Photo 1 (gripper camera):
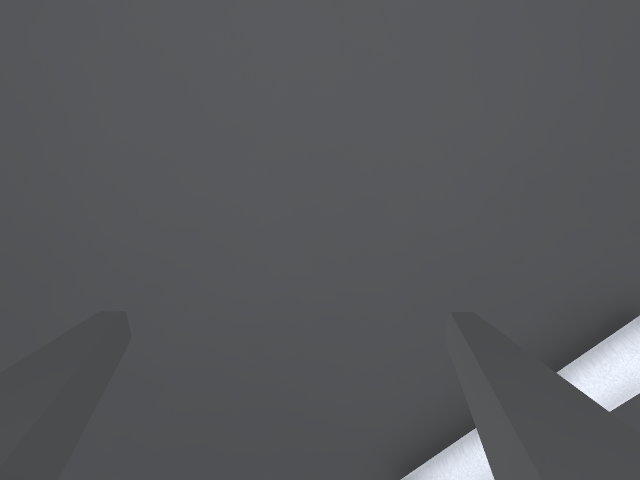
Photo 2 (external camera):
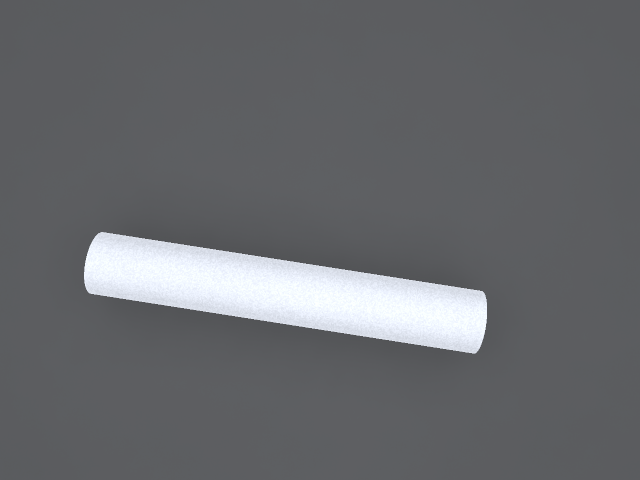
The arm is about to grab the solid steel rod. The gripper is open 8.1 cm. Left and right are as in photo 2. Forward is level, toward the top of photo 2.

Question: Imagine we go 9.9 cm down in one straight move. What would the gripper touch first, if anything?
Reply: Nothing
